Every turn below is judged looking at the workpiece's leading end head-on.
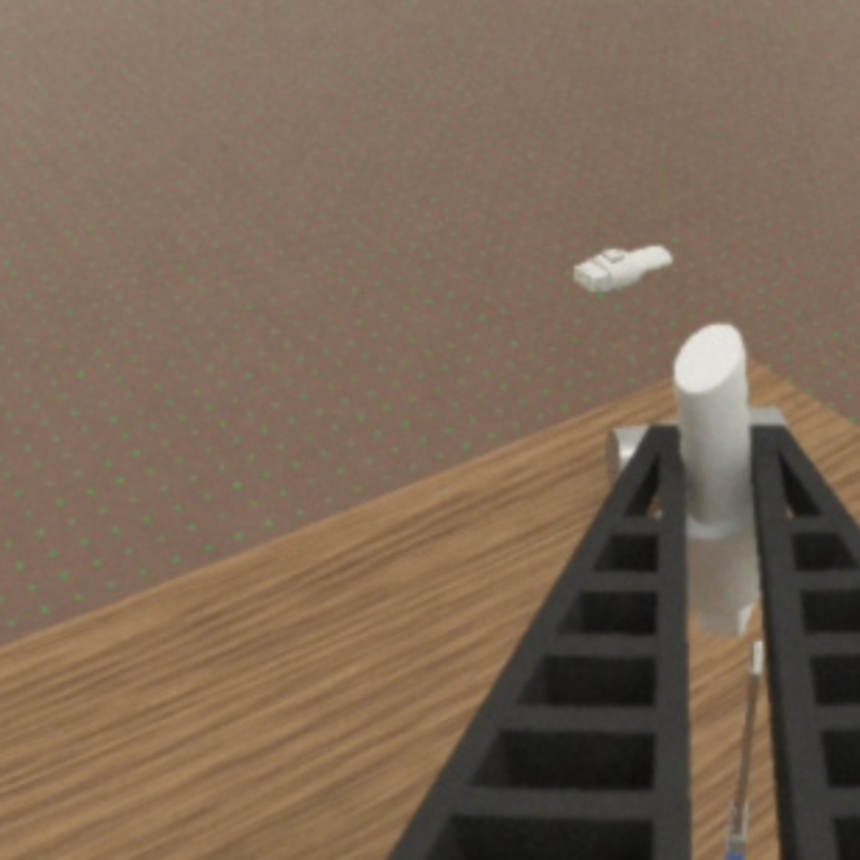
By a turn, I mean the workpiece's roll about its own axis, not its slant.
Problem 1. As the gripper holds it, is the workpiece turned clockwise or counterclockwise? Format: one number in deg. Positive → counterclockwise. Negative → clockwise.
18.7

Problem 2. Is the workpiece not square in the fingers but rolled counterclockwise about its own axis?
yes
